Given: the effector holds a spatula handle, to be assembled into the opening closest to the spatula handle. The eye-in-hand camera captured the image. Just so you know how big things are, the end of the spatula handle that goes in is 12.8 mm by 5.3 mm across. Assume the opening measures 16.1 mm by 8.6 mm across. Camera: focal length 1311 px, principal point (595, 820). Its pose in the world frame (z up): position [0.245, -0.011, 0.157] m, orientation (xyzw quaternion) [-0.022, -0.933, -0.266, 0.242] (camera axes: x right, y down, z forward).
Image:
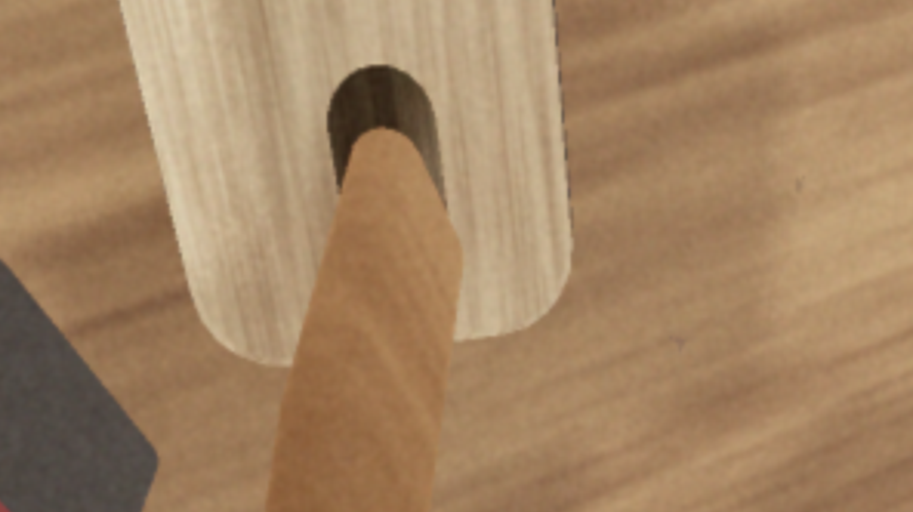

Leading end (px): (414, 188)
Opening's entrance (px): (390, 179)
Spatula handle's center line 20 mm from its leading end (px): (387, 317)
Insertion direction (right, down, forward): [-0.23, -0.55, 0.80]
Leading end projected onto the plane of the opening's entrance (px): (411, 184)
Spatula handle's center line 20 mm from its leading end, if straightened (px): (450, 236)
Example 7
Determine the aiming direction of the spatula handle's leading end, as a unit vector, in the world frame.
[-0.42, -0.33, -0.85]
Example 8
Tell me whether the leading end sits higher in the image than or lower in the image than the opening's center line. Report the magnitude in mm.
0.4 mm lower
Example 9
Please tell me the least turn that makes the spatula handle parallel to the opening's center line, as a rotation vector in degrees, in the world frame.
[16, -12, -4]
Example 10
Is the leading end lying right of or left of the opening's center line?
Right
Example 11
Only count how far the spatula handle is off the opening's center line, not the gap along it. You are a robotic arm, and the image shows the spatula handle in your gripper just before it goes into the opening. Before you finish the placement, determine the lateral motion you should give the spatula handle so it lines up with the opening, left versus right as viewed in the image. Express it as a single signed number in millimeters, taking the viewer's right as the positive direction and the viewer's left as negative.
-1.7 mm
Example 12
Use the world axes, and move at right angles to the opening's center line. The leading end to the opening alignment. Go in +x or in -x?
+x
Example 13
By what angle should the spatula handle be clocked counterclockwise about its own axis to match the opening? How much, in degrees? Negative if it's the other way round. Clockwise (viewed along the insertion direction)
-18
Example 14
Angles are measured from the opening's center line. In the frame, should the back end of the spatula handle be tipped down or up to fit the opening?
up
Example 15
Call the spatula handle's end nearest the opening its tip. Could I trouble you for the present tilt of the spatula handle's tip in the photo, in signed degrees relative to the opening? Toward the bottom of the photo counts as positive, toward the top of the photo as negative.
-15°
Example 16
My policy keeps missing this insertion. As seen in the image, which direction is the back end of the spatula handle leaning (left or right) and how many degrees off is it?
Left, 13 degrees
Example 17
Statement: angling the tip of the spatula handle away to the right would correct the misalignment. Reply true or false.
false
